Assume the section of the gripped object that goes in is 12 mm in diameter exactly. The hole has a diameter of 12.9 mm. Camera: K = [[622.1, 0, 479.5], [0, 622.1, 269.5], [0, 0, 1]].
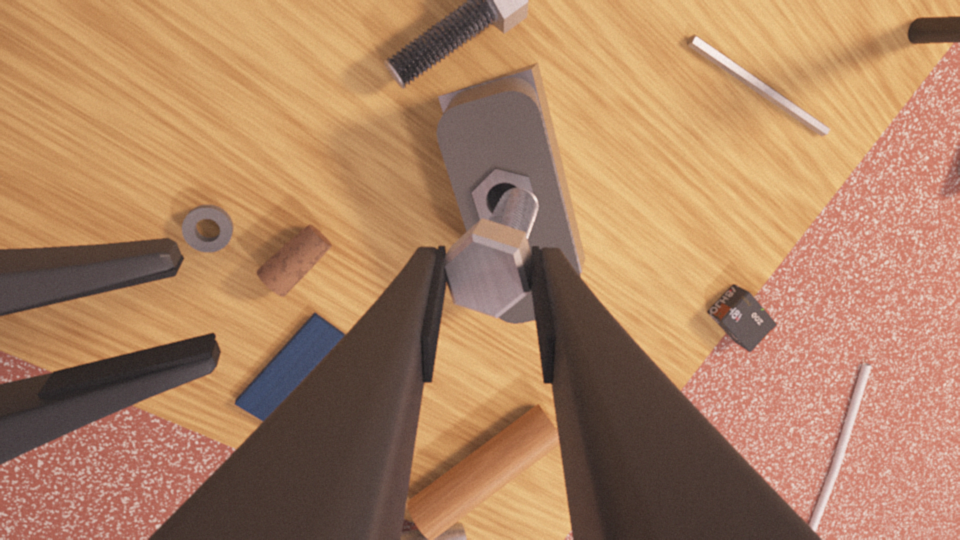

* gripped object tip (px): (519, 205)
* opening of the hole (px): (504, 200)
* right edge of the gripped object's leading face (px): (538, 206)
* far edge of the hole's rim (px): (504, 218)
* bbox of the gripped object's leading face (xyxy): [500, 187, 538, 223]
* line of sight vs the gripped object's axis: 20.3°
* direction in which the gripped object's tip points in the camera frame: [0.21, -0.41, 0.89]
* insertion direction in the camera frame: [0.05, -0.42, 0.91]
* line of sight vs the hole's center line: 18.4°
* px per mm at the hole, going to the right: 2.9
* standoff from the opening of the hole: 0.0258 m
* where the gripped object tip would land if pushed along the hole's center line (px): (518, 181)
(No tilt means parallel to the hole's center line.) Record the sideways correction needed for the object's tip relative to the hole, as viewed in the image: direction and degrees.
Left, 9.0°
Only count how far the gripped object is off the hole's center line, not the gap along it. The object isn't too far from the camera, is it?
No, it isn't.
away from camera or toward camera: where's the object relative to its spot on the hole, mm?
toward camera, 7.0 mm
